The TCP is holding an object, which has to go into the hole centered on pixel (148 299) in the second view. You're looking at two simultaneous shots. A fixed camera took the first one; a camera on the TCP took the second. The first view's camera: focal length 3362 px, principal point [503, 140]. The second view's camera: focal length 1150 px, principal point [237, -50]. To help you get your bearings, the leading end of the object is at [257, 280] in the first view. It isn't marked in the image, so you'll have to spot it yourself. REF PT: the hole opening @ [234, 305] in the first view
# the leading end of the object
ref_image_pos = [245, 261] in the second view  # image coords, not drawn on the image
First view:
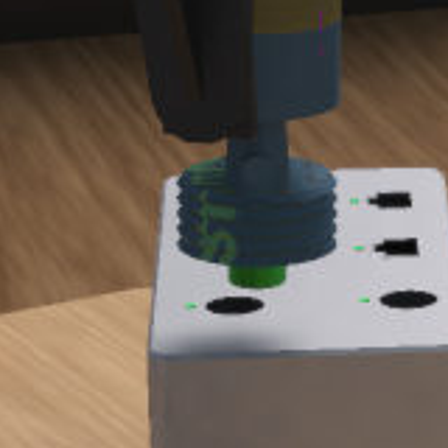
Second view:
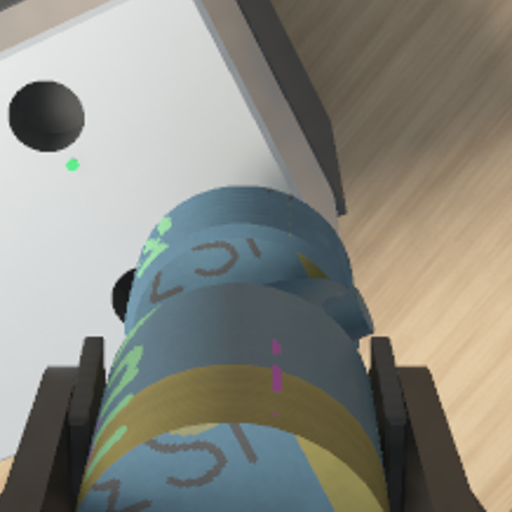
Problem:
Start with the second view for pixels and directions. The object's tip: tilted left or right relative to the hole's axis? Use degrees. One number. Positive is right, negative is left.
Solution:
+1

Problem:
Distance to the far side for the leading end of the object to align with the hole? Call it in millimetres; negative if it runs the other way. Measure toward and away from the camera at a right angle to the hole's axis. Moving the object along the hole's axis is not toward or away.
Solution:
+14.1

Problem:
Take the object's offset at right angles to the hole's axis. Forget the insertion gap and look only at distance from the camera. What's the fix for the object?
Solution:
Move it away from the camera.

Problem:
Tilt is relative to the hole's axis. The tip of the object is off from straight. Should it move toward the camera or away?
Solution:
toward

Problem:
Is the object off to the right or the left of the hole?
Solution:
It's off to the right.

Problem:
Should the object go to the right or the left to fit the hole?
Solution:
It should go to the left.
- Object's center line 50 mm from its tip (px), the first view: [257, 25]
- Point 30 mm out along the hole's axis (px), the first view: [229, 158]
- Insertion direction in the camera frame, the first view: [0.01, 0.96, 0.27]
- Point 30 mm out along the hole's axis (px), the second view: [128, 418]
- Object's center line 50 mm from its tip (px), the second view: [234, 488]
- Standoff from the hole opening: 11.2 mm
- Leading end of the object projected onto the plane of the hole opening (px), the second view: [245, 226]
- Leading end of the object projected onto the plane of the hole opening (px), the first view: [259, 336]
